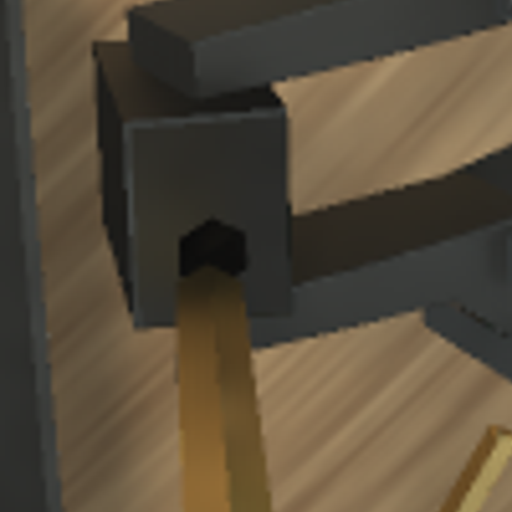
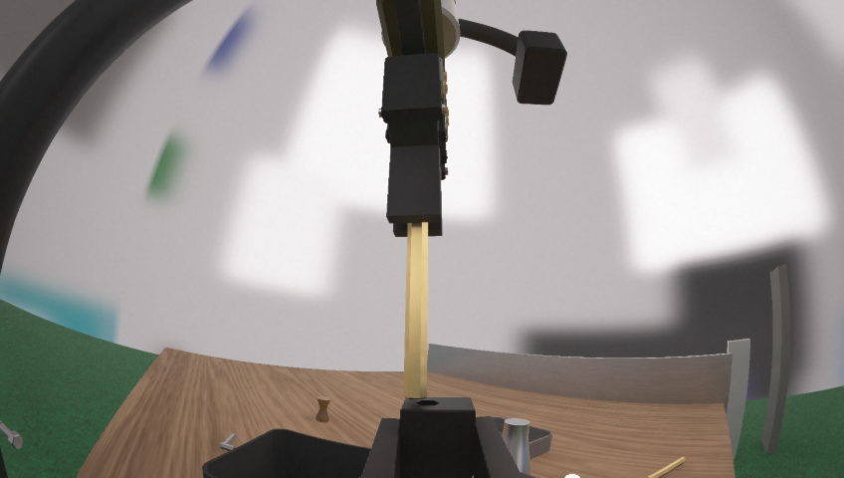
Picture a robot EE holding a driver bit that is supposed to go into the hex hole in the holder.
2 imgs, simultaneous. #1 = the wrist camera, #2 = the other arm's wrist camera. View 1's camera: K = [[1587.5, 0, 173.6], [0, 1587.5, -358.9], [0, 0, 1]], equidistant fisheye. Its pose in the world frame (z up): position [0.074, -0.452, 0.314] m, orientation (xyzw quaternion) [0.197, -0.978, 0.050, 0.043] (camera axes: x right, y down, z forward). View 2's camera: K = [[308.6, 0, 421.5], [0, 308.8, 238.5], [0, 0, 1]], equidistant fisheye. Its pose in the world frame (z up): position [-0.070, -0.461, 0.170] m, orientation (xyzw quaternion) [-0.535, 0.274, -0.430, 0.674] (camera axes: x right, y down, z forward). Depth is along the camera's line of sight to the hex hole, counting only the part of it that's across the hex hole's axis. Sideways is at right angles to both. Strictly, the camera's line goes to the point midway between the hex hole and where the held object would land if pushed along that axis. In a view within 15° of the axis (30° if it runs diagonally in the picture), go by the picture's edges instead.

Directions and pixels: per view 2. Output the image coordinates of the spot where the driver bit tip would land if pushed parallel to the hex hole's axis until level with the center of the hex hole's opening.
[415, 402]
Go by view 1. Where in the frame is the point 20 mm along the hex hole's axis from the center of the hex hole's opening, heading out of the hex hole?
[245, 324]
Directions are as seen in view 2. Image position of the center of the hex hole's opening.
[427, 403]
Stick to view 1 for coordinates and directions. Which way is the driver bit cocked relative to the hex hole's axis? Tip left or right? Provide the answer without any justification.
right
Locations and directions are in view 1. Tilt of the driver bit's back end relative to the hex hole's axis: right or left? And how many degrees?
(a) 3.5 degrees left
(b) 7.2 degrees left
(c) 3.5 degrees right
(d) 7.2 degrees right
b
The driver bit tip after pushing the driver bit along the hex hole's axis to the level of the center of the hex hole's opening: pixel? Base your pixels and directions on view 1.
[206, 291]
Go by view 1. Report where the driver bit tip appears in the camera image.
[208, 296]
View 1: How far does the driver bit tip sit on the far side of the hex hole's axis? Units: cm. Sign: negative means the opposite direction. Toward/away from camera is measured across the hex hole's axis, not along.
0.40
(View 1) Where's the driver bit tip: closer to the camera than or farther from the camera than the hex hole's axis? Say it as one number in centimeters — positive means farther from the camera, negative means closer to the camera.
0.40
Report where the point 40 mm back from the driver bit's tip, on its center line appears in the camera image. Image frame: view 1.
[222, 473]
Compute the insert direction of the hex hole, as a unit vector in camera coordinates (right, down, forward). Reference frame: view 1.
[-0.14, 0.01, 0.99]
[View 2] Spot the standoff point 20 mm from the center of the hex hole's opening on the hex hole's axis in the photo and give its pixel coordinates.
[428, 350]
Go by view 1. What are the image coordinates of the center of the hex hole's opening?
[213, 254]
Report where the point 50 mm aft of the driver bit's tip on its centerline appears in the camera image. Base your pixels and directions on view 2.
[417, 268]
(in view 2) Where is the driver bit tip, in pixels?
[415, 398]
